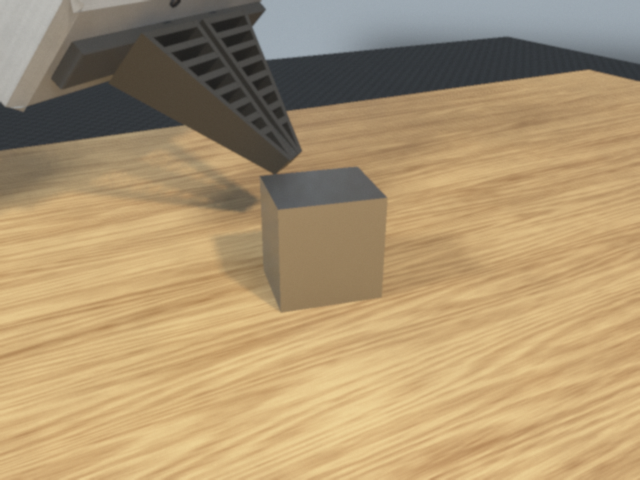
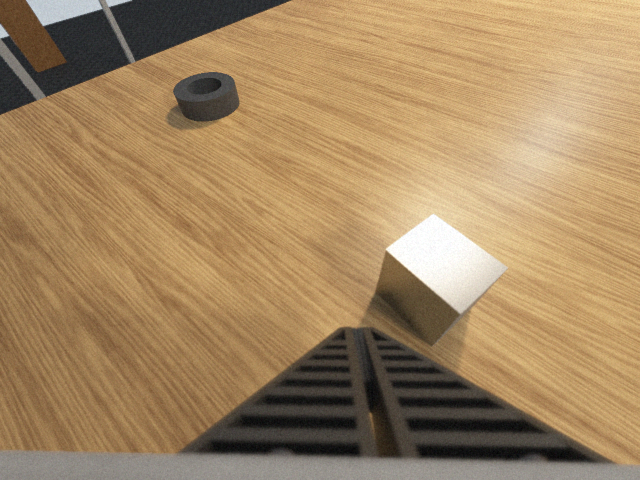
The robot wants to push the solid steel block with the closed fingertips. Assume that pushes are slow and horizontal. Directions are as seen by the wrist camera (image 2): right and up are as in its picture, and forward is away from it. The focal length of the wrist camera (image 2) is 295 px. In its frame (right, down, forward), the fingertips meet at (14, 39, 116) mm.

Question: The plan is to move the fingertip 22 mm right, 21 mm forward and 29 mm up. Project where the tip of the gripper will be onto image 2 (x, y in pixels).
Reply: (397, 261)

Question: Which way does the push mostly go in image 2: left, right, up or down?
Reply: up

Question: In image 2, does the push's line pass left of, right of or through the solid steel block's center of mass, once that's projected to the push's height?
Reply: Left of it

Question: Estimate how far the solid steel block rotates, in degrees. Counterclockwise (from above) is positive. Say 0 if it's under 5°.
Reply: -20
